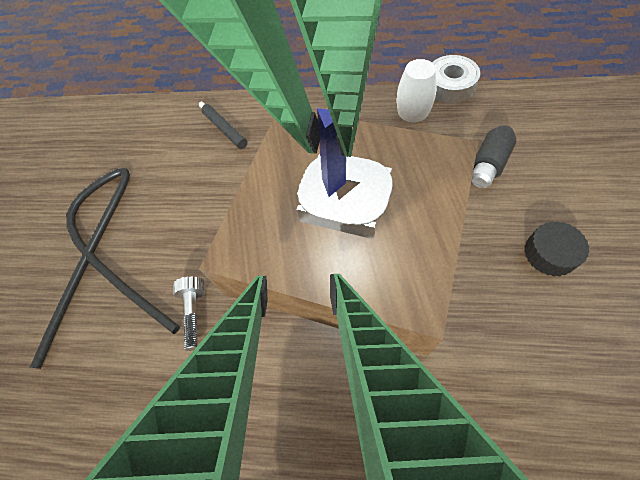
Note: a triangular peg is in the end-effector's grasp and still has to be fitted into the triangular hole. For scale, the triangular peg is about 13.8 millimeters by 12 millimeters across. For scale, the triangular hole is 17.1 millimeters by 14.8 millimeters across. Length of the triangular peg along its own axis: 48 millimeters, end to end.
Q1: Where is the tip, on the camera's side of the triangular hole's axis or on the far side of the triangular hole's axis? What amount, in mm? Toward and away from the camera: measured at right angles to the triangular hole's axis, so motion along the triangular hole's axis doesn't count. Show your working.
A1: Tip at (332, 186), triangular hole at (343, 186)
Gap along the axis ≈ 1.5 mm
Pushed straight in, it lands at (332, 188)
Its miss has a component of 0.9 px towards the camera
Scale that way ≈ 1.48 px/mm
Offset = 0.9 / 1.48 = 0.6 mm
Answer: camera's side, 0.6 mm
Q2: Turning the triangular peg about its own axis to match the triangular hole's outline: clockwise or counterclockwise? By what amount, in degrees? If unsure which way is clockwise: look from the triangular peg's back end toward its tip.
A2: clockwise, 4°
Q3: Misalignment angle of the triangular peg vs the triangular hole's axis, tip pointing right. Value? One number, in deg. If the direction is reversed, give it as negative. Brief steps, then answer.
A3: Tip at (332, 186)
30 mm back along its center line: (330, 146)
If it were straight, that would be at (328, 150)
The difference has a component of 2.9 px right
At about 2.07 px/mm, that's 2.9 / 2.07 = 1.4 mm
Its back end leans asin(1.4 / 30) = 3° that way, so its tip points left
Answer: -3
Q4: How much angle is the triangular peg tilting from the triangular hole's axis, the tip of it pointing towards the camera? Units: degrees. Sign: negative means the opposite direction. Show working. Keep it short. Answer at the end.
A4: If it were straight, the triangular peg would be seen about 35° from end-on
It's seen about 40° from end-on
Its back end leans 40 - 35 = 5° away from the camera, so its tip points towards the camera
Answer: 5
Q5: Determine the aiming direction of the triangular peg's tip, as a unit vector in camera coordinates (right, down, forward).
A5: [0.05, 0.53, 0.85]
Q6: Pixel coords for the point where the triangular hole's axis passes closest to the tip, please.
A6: (343, 184)
